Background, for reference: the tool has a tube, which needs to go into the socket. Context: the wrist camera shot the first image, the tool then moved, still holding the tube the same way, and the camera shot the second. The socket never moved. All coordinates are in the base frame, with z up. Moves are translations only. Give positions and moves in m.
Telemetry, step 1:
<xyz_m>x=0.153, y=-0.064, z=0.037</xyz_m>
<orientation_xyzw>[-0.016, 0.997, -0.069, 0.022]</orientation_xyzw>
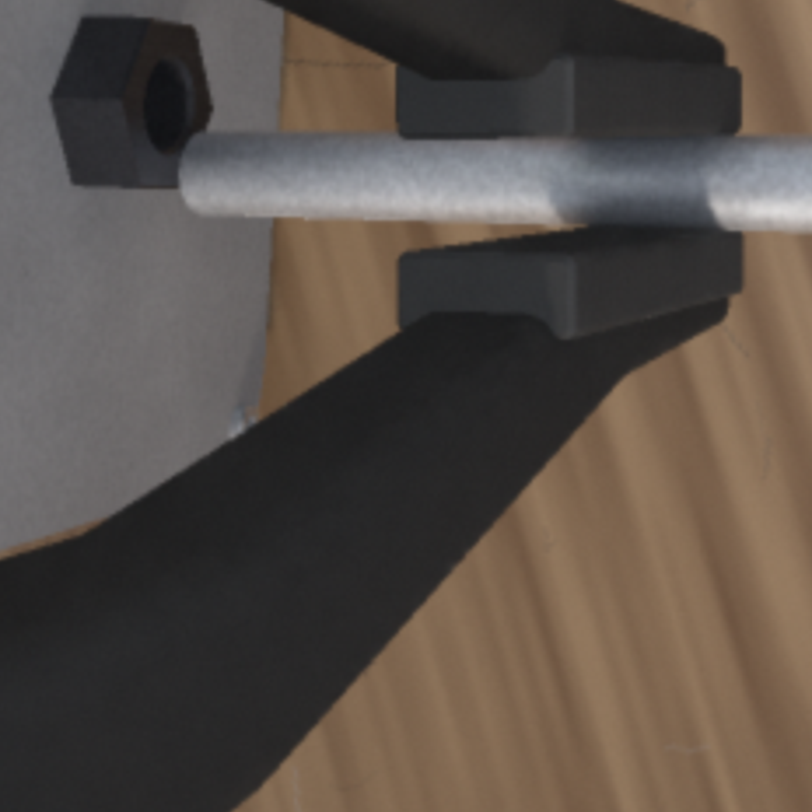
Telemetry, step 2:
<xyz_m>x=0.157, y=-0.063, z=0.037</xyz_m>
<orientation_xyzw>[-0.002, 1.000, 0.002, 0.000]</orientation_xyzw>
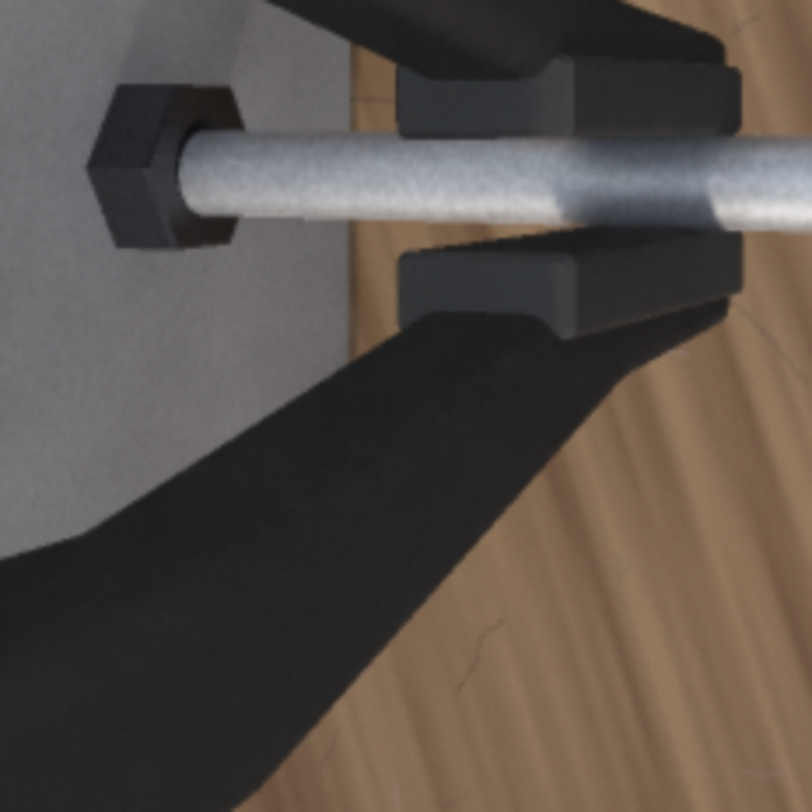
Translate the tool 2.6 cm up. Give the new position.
x=0.157, y=-0.063, z=0.063
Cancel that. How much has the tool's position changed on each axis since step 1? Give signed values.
x=0.004, y=0.001, z=0.000
